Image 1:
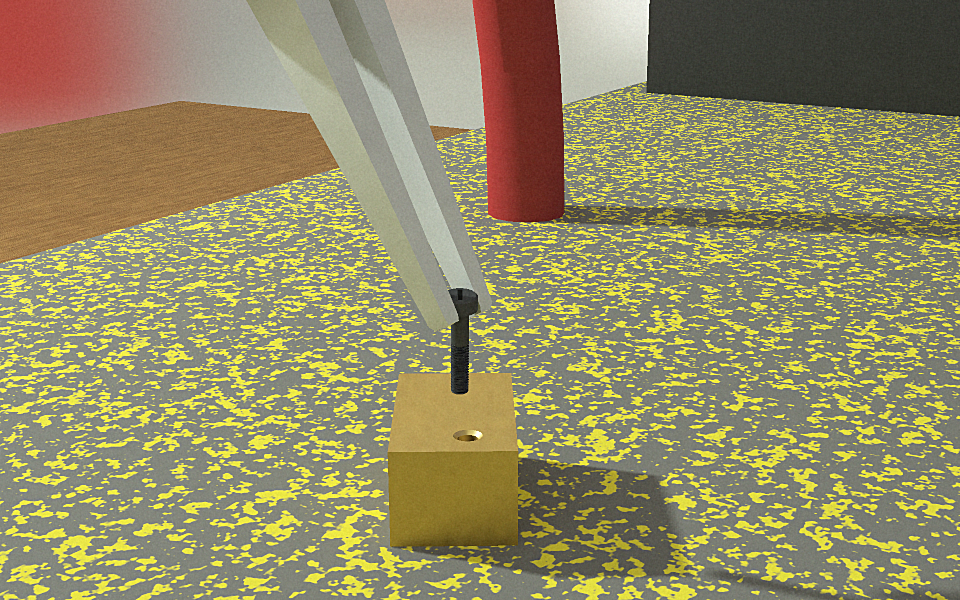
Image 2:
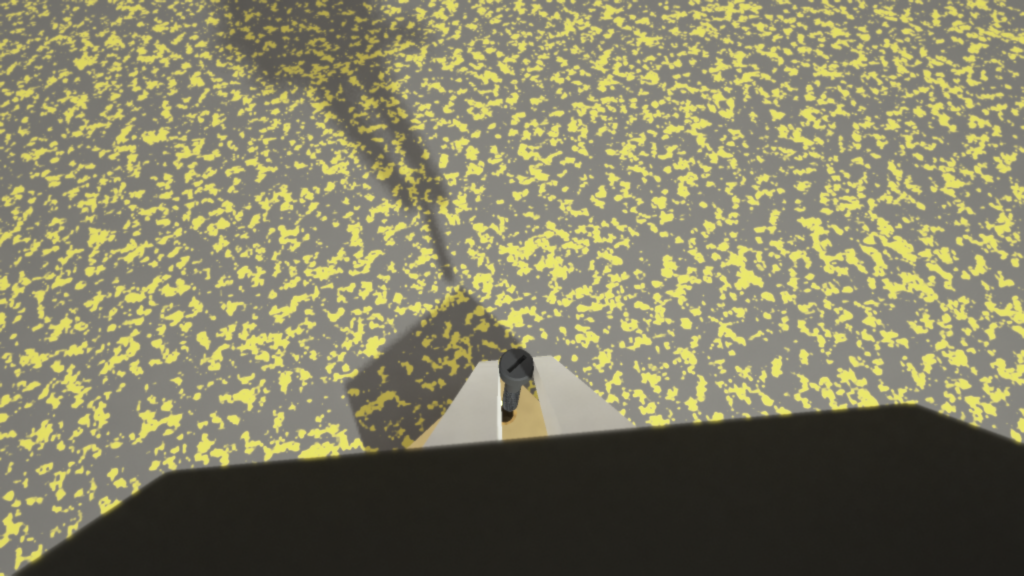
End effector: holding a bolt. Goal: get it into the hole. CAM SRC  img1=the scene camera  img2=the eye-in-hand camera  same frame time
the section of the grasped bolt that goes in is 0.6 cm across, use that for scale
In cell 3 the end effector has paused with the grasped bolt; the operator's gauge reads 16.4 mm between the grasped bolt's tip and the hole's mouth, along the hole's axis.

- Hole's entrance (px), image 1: (467, 435)
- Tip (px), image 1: (459, 390)
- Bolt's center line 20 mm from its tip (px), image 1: (459, 336)
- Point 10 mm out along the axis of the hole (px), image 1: (467, 407)
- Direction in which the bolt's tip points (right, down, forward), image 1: [-0.01, 0.91, 0.42]
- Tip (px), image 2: (509, 404)
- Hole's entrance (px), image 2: (504, 412)
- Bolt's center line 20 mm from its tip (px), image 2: (513, 382)
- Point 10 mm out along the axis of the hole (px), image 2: (503, 406)
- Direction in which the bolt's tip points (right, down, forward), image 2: [-0.07, 0.55, 0.83]
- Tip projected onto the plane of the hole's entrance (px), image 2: (510, 415)
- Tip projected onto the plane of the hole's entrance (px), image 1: (460, 436)

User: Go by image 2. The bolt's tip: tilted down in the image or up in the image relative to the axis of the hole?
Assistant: Down

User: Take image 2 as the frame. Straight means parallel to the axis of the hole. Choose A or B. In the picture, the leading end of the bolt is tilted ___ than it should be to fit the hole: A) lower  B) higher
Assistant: A

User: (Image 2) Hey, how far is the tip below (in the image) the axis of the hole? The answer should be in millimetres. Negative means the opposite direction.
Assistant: 1

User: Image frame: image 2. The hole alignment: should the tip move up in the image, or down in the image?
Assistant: Up

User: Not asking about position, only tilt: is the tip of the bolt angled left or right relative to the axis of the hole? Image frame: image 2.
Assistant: Left

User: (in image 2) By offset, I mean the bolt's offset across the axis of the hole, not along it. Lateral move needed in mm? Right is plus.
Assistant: -3 mm

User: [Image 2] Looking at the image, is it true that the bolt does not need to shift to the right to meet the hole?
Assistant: Yes
